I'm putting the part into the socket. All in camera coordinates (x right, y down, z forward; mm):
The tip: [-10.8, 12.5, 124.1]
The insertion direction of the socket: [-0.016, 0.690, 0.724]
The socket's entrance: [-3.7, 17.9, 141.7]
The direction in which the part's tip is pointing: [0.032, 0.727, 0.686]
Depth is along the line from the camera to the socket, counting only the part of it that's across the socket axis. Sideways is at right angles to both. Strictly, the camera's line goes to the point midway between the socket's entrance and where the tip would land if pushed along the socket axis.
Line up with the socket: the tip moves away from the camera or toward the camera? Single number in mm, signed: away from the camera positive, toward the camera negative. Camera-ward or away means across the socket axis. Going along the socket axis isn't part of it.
+7.7
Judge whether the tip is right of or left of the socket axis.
Left
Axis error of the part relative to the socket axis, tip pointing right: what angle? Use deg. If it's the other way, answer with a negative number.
+2.6
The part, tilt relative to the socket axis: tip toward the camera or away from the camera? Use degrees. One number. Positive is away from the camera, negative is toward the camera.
-3.3
